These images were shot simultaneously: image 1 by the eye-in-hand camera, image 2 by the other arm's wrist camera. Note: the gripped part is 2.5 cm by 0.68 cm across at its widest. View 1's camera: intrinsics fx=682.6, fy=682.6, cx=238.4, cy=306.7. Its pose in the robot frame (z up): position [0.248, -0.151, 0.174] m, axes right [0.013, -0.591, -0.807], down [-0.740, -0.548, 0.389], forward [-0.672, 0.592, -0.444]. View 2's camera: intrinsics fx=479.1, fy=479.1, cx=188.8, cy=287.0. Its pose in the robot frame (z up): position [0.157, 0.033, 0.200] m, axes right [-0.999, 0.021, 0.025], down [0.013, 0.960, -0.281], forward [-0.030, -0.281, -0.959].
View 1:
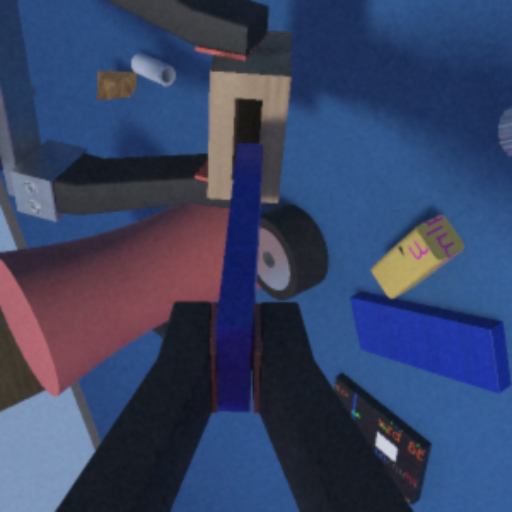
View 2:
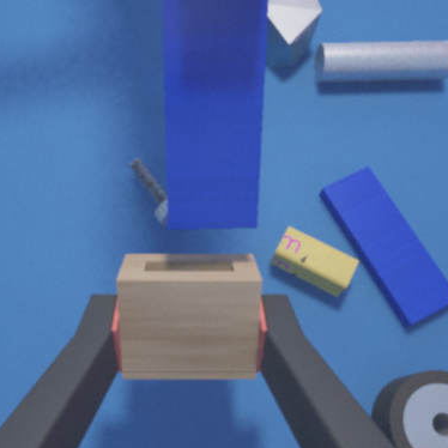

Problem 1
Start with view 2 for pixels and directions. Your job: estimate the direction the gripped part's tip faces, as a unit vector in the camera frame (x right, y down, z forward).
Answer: [0.01, 0.92, 0.39]

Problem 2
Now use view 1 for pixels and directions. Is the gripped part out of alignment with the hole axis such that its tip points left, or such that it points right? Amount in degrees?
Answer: Left, 0.3°

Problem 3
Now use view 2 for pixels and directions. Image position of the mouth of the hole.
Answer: [189, 266]

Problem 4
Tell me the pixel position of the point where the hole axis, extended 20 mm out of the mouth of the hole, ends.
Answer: [189, 198]

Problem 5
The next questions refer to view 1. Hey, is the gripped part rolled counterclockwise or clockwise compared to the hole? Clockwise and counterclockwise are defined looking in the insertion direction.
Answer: Counterclockwise

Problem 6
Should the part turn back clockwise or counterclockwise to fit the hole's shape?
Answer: clockwise

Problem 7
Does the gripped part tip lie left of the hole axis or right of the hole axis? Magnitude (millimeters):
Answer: Right, 2.0 mm

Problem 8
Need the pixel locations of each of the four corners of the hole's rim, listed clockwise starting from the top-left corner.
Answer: [235, 97], [262, 99], [256, 181], [231, 180]

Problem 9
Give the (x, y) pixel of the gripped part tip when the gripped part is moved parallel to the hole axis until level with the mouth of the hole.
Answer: [251, 162]

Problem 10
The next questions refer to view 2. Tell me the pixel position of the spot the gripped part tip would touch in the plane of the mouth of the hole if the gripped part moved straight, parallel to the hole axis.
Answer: [210, 264]

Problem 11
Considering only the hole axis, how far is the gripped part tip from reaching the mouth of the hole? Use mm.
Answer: 11.8 mm

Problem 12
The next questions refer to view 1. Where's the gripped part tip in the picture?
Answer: [249, 184]

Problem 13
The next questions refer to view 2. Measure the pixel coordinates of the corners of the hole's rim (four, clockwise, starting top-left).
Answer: [146, 262], [232, 262], [234, 271], [144, 271]

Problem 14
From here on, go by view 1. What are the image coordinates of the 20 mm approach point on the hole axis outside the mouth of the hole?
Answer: [242, 179]

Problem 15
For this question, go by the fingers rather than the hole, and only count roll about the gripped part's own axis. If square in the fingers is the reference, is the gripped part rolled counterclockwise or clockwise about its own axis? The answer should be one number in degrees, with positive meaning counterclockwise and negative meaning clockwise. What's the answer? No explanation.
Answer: 0.0

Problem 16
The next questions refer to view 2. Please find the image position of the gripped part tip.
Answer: [211, 225]

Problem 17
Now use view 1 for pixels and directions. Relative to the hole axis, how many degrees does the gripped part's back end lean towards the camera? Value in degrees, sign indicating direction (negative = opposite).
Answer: 0.4

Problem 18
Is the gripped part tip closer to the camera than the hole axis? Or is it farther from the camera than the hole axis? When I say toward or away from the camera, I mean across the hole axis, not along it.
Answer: Farther

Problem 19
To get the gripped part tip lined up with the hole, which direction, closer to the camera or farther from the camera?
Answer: Closer

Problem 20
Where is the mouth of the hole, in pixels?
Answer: [246, 141]
